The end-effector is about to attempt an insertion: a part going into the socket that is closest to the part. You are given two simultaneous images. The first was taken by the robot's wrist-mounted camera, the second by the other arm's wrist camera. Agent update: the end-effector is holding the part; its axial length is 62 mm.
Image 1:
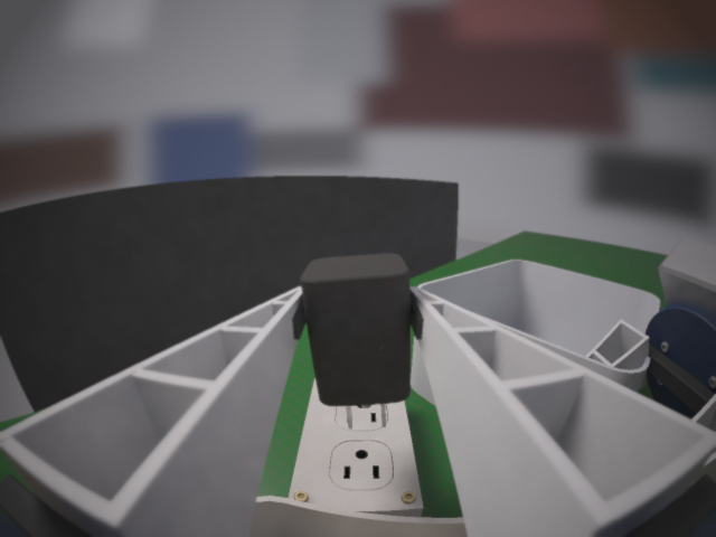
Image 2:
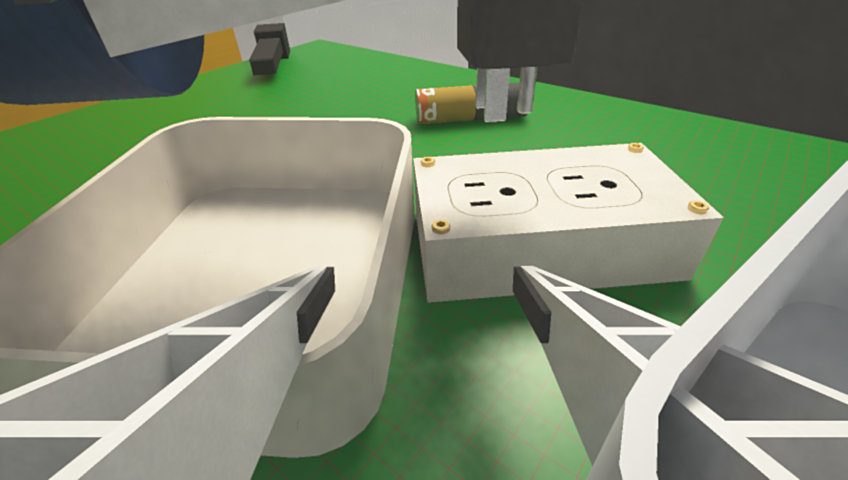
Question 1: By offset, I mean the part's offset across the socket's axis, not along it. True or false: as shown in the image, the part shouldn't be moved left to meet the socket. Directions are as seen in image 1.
False

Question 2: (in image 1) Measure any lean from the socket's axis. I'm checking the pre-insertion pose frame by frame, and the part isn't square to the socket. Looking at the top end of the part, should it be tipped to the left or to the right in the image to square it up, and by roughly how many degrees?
To the right, about 3.4°

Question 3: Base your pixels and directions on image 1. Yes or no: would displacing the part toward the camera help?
Yes

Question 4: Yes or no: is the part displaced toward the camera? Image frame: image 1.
No
